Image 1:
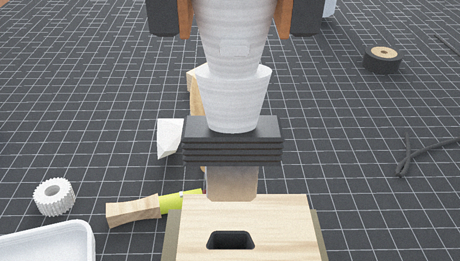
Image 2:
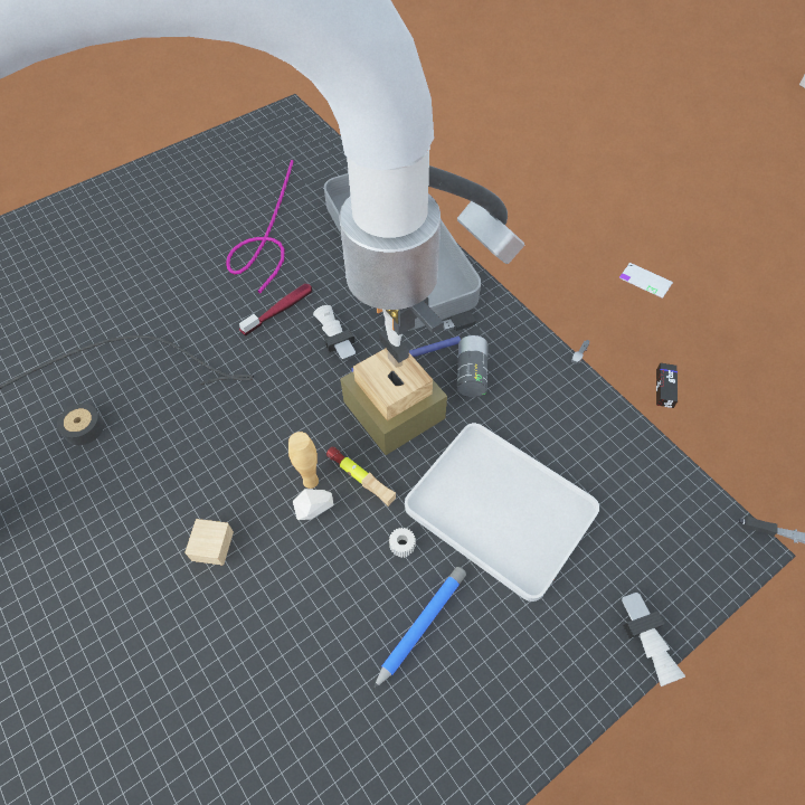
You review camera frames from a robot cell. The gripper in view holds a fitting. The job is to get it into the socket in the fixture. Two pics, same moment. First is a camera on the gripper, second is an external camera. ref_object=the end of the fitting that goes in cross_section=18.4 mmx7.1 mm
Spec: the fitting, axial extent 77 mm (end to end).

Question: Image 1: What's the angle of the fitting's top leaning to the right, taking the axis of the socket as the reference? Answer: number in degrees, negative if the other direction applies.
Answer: 0

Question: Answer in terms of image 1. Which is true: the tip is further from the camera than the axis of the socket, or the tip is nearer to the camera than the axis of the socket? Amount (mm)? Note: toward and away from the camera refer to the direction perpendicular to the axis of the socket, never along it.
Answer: 0.0 mm

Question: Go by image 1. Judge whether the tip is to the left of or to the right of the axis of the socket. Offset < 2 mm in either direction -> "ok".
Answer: ok

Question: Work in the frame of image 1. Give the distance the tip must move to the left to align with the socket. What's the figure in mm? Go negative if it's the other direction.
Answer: 0.0
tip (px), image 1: (231, 195)
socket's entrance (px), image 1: (230, 240)
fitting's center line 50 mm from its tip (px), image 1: (232, 80)
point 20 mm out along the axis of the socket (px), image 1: (230, 210)
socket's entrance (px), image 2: (395, 379)
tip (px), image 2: (394, 362)
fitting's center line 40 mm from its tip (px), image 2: (393, 336)
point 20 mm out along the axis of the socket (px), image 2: (394, 367)
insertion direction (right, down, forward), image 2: [0.00, 0.53, 0.85]
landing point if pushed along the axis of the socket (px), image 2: (395, 379)
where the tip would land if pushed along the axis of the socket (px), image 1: (230, 240)
